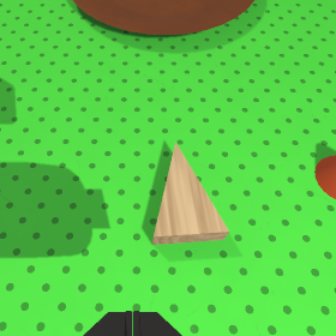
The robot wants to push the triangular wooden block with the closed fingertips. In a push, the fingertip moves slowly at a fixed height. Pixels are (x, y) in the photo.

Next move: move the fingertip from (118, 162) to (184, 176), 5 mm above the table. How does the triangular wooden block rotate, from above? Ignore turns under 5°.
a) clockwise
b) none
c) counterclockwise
a
